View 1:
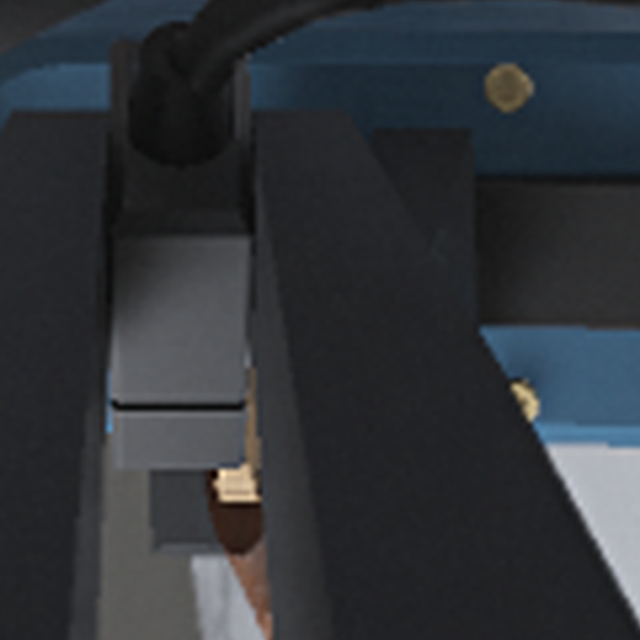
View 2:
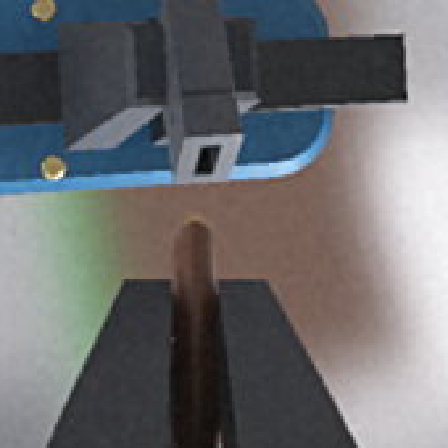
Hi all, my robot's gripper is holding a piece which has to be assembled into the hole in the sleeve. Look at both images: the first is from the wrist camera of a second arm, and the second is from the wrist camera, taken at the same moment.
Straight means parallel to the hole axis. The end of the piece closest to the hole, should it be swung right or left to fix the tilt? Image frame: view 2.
It should be swung left.
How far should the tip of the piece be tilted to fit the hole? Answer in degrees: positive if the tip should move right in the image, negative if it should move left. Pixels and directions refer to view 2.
-6°
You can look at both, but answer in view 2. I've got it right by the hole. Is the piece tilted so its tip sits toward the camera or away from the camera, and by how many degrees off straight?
Tip away from the camera, 15°
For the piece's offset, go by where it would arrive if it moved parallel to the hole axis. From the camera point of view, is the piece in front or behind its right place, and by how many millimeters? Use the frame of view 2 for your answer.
In front, 5.1 mm
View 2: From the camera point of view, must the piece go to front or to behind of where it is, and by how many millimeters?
To behind, 5.1 mm
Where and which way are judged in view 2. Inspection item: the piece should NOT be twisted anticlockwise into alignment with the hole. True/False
True
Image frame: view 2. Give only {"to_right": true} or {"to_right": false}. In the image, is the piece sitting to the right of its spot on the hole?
{"to_right": false}
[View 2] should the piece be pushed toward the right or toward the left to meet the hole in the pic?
toward the right
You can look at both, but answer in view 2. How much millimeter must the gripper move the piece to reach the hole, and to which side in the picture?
3.1 mm to the right
